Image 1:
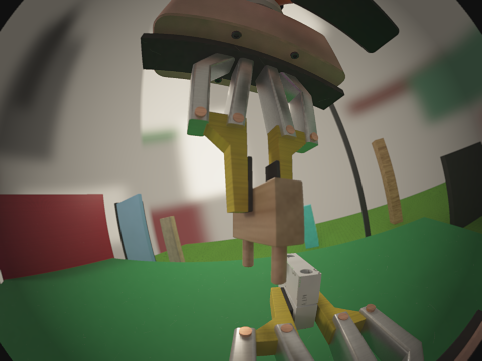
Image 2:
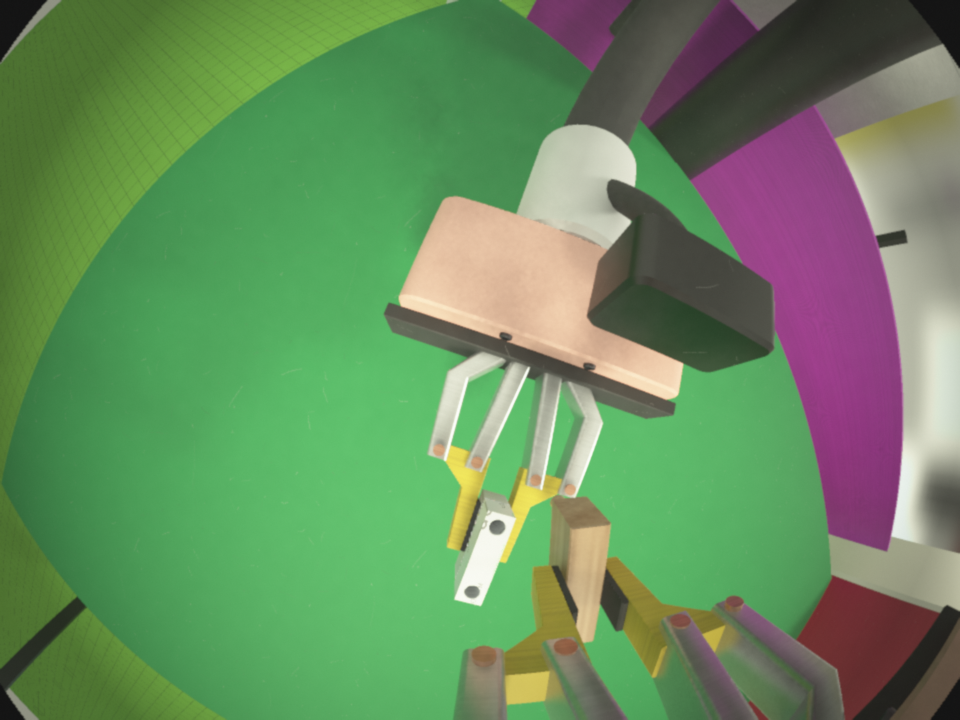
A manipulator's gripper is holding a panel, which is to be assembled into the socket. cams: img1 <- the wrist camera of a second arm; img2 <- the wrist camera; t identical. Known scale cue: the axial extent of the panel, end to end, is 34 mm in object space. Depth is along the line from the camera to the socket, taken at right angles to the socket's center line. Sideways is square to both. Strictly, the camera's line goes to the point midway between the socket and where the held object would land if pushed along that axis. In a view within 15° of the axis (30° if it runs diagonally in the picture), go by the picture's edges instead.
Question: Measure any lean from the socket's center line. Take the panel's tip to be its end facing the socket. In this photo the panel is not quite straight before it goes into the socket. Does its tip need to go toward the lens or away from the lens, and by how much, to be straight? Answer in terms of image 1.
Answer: Away from the lens, 5°

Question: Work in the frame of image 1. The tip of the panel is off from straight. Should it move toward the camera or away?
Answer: away

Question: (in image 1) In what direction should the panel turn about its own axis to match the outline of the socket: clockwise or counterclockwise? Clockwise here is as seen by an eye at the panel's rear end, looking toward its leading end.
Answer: Clockwise

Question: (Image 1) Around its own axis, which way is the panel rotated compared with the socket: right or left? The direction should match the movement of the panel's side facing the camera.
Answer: Right

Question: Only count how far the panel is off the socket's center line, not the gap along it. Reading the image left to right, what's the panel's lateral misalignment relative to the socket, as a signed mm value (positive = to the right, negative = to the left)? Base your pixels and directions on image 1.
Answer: -16.2 mm

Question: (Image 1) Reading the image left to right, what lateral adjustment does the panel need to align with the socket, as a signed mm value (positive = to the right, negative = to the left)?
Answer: +16.2 mm

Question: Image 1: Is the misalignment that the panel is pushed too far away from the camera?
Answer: No

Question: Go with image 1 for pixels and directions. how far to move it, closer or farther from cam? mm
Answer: farther, 20.3 mm
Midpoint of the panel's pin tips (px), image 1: (260, 273)
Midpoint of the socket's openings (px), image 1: (297, 262)
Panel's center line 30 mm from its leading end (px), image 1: (260, 200)
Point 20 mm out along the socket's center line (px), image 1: (298, 224)
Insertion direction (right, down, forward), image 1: [0.00, 0.99, -0.12]
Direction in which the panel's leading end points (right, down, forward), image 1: [0.00, 0.98, -0.20]
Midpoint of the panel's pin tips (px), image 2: (555, 537)
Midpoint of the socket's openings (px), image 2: (484, 561)
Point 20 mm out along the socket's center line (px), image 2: (489, 589)
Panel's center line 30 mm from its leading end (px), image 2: (579, 584)
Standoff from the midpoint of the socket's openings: 1.5 mm
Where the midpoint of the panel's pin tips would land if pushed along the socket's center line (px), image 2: (554, 535)
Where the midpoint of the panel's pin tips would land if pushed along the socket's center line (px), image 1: (260, 276)

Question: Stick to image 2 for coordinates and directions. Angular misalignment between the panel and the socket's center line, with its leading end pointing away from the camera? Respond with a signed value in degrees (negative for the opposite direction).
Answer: -4

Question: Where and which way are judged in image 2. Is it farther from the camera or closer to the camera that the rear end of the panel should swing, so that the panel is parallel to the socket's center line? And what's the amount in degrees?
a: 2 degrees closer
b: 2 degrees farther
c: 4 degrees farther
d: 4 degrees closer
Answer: d
